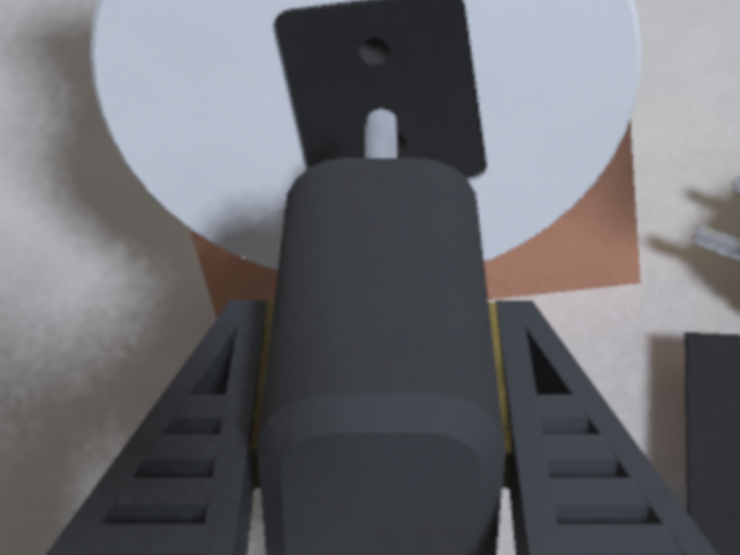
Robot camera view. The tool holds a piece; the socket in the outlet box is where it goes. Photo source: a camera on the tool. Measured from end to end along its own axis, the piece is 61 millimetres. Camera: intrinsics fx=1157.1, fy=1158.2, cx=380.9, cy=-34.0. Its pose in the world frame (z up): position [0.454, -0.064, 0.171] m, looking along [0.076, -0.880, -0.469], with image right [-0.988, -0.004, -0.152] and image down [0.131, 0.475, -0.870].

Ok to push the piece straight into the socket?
Not yet. Twist the piece 9° counterclockwise, as seen from its tail end. Then slide it straight in.

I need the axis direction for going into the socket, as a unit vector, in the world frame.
[0.00, -1.00, 0.00]

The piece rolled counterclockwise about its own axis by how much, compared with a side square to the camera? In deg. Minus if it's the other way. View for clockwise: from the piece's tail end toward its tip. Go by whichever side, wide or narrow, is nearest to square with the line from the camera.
0

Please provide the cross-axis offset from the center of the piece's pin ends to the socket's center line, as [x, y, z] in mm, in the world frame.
[-0.3, 0.0, -0.1]

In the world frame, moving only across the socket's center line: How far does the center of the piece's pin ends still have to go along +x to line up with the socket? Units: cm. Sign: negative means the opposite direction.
0.0

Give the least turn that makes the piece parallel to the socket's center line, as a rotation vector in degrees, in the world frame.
[0, 0, 0]

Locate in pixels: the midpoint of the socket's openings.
[383, 98]

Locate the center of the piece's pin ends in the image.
[381, 170]

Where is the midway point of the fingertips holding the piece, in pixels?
[381, 319]

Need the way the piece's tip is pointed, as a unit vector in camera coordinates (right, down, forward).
[0.00, -0.48, 0.88]

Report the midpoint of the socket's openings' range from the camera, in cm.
19.5 cm

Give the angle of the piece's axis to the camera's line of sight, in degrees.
38

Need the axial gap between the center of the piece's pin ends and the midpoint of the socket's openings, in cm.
1.9

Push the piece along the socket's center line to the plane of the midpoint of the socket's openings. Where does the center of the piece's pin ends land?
[381, 98]

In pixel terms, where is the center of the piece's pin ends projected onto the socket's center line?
[383, 170]

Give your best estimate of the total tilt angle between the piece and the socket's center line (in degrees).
0
